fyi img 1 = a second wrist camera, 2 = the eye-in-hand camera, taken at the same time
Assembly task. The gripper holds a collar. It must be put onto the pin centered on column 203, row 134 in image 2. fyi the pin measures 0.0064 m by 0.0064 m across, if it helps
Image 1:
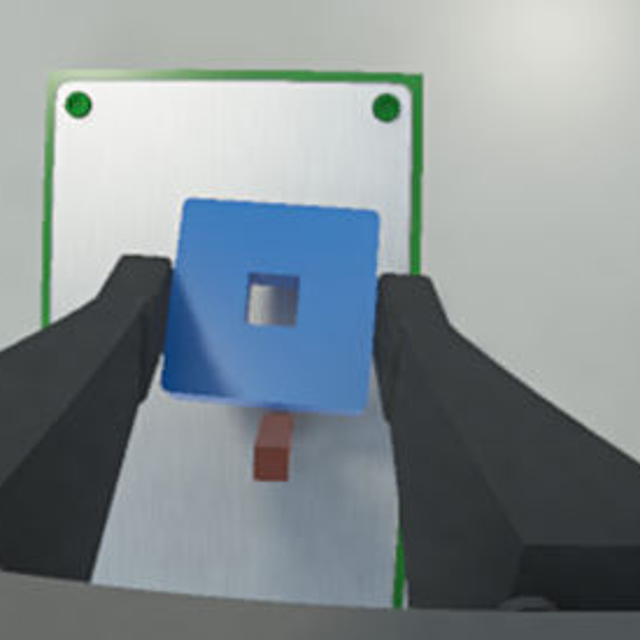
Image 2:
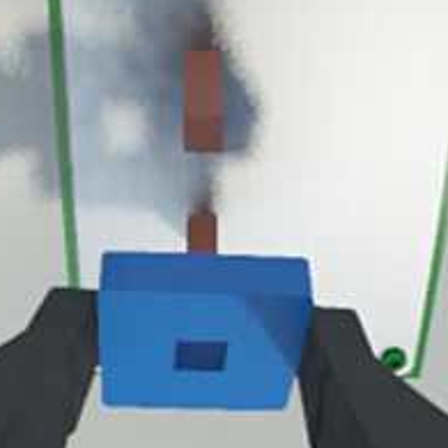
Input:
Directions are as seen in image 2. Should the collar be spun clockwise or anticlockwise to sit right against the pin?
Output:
anticlockwise
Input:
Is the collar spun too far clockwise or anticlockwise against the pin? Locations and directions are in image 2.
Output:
clockwise
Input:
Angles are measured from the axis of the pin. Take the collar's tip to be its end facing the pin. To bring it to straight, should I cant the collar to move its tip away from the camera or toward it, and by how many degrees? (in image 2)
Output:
Tip away from the camera, 17°
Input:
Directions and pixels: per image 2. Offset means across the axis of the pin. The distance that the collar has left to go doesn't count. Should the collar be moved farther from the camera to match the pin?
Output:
No
